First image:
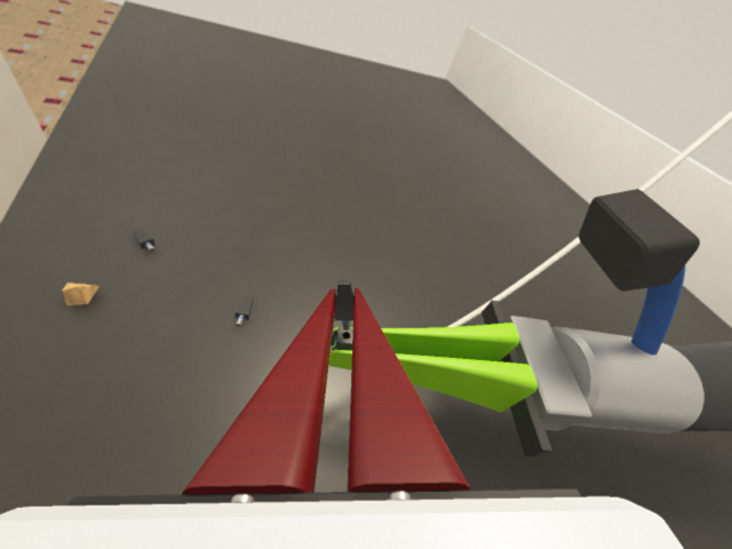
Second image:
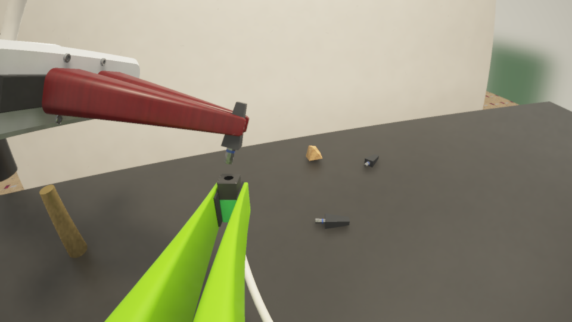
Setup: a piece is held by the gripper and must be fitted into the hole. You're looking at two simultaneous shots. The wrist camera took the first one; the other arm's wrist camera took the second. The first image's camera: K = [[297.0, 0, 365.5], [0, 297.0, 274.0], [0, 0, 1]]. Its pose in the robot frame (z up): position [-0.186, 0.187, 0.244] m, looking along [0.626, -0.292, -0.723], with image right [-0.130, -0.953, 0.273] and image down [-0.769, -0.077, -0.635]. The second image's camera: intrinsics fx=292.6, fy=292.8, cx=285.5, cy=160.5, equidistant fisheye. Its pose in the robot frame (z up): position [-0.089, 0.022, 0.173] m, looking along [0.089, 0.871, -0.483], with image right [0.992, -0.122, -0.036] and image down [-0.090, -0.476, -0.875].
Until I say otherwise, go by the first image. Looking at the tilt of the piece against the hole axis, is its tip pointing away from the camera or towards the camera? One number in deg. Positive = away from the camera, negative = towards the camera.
-13.2

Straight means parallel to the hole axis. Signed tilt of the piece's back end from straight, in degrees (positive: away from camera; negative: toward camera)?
+13.2°

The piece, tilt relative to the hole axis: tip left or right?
Right

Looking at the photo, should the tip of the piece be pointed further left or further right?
It should be pointed further left.

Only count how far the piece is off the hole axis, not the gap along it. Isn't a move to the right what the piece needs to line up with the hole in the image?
Yes

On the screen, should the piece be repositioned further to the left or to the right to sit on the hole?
It should be repositioned further to the right.
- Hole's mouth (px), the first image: [346, 335]
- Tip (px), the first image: [346, 327]
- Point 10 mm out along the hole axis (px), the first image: [349, 325]
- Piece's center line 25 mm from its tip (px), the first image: [344, 290]
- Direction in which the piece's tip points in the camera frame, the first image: [0.00, 0.84, 0.54]
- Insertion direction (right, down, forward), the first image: [-0.19, 0.66, 0.72]
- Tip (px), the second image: [228, 162]
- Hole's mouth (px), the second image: [228, 177]
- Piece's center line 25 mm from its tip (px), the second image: [239, 113]
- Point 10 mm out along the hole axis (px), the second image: [226, 159]
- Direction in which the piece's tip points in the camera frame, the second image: [-0.25, 0.94, 0.22]
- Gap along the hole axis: 7.6 mm
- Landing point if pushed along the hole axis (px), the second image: [229, 176]
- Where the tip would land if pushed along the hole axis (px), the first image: [344, 334]

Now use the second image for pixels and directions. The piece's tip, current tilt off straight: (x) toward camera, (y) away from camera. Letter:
x

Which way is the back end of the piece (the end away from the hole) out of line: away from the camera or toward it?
Away from the camera
